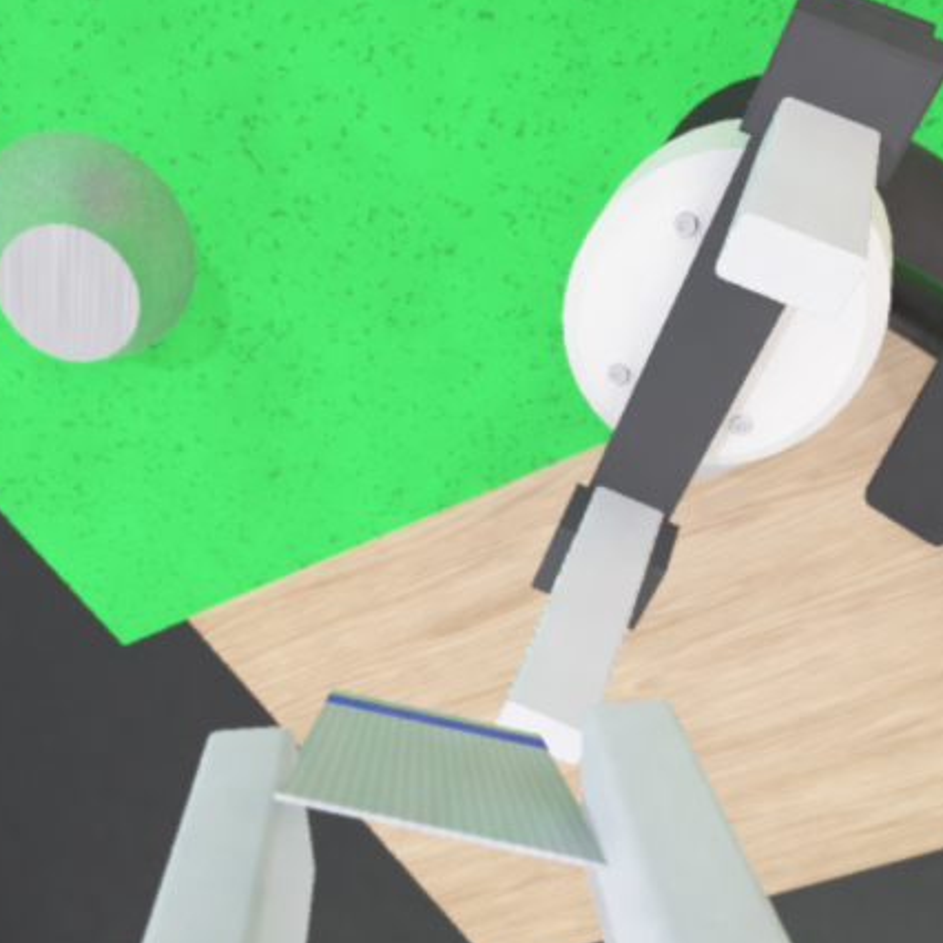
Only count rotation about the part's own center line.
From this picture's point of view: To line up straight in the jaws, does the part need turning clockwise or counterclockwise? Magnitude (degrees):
counterclockwise, 17°
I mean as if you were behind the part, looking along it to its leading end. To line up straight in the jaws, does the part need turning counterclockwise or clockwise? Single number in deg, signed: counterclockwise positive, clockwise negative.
+17
